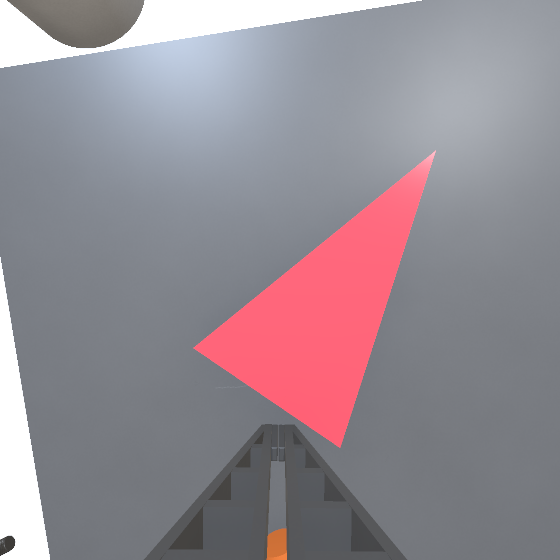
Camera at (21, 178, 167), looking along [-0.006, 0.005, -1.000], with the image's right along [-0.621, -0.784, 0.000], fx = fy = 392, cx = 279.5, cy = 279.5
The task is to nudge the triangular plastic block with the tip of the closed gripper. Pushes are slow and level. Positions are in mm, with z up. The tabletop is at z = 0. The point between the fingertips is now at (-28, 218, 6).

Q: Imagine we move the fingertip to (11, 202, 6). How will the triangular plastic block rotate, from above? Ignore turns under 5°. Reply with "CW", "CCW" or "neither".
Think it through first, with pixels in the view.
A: The push goes from (278, 430) to (250, 330).
In the view, it goes mostly up.
The center of mass is at (320, 313).
The push's line passes left of the center of mass.
Pushing up, left of the center of mass, turns it clockwise.
Answer: CW
